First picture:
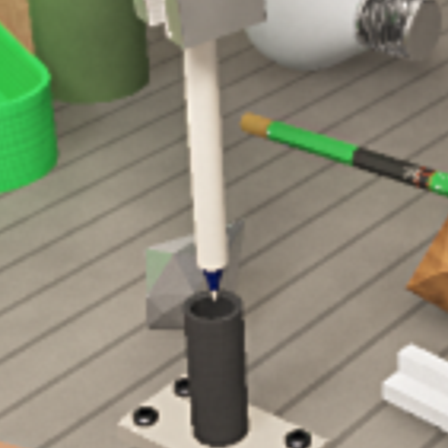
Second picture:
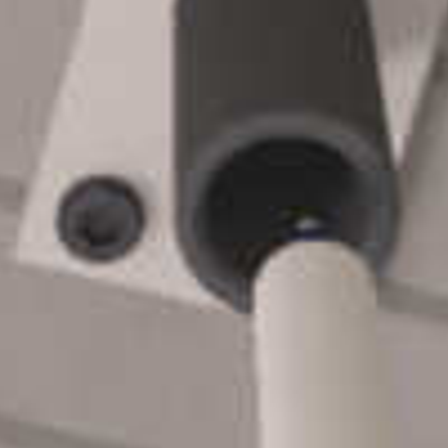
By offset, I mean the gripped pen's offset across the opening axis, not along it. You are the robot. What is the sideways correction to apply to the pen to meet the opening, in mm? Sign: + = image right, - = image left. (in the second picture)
-1.3 mm

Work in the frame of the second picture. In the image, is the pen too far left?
No
